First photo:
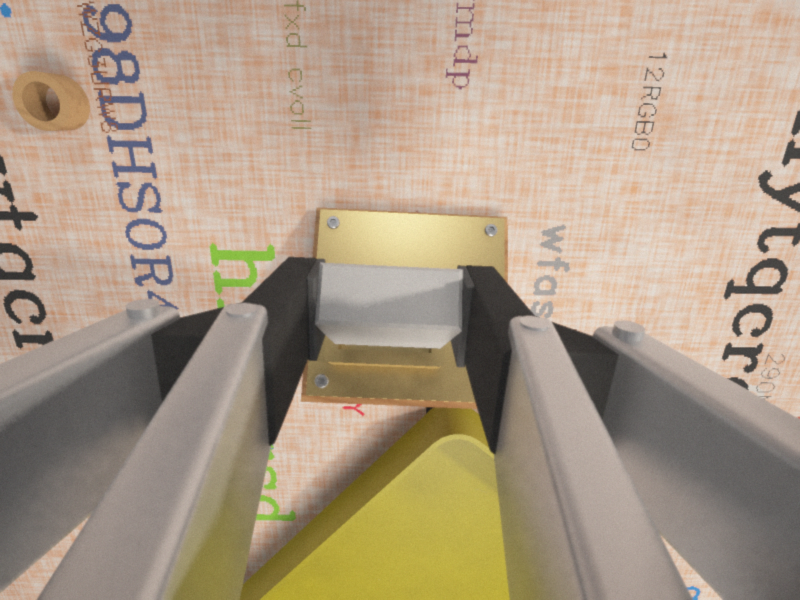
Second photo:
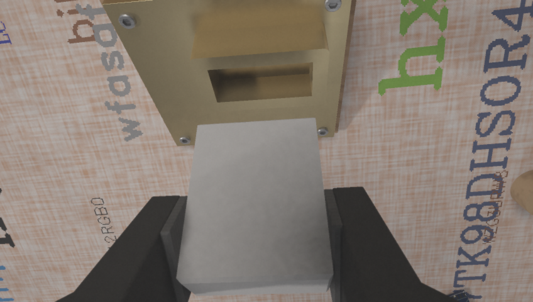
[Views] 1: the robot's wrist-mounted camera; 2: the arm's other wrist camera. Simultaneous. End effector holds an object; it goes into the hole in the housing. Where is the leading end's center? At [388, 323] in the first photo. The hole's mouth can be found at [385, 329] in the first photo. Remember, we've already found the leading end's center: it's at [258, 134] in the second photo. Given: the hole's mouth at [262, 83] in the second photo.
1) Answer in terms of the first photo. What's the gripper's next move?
Shift the object 0.9 mm to the left and 0.8 mm toward the top of the picture. Then slide it straight in.
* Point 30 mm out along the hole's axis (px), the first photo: [385, 316]
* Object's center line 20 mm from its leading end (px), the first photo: [389, 312]
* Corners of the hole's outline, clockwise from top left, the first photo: [340, 307], [432, 311], [431, 352], [338, 348]
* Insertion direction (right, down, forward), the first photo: [-0.03, 0.20, 0.98]
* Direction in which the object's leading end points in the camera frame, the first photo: [-0.03, 0.20, 0.98]
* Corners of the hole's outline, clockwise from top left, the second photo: [207, 70], [313, 62], [312, 96], [217, 102]
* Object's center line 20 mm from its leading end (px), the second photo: [258, 198]
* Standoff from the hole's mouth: 21.0 mm
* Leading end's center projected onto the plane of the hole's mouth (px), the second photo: [258, 82]
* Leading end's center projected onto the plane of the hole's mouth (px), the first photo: [388, 332]
